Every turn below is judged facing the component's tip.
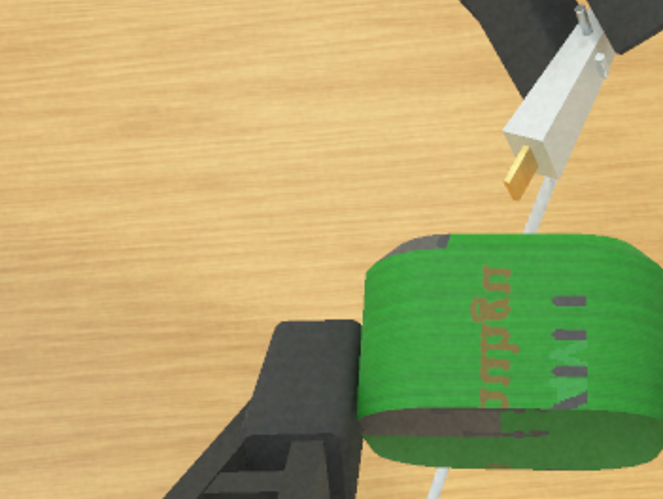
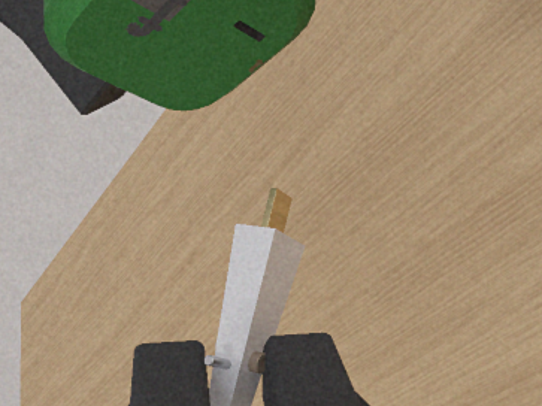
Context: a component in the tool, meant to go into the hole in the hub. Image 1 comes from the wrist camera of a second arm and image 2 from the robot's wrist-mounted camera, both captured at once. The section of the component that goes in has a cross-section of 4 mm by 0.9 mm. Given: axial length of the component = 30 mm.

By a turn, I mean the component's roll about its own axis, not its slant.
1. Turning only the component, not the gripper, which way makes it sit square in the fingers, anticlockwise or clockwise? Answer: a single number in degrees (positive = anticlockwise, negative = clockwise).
35

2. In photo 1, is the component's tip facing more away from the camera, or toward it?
Toward
